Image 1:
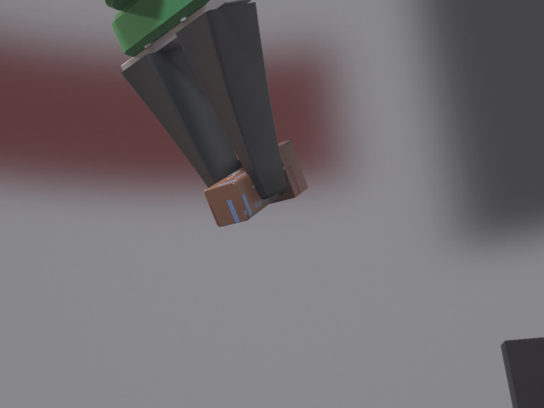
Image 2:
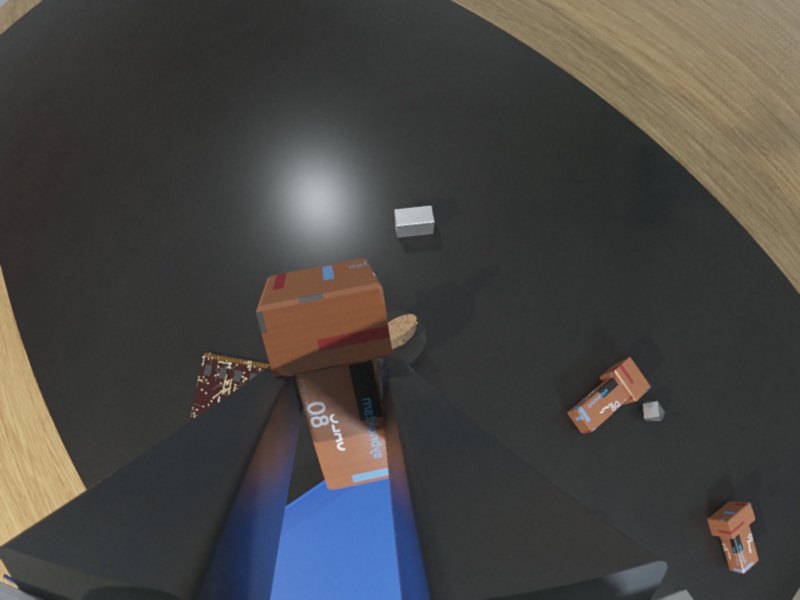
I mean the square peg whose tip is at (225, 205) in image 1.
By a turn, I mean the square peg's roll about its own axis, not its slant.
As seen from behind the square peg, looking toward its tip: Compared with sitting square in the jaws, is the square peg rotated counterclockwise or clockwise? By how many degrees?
6° counterclockwise

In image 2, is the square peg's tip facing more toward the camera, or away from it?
away
